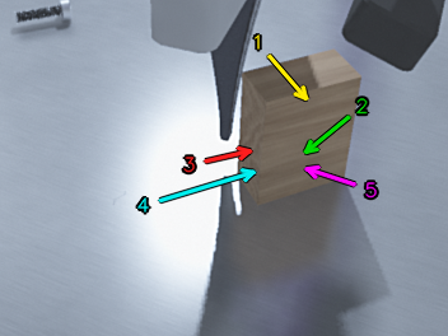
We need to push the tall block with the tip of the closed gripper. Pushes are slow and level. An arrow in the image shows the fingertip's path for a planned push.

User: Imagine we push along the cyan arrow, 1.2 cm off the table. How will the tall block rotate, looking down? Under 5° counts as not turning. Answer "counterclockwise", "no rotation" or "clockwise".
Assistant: no rotation
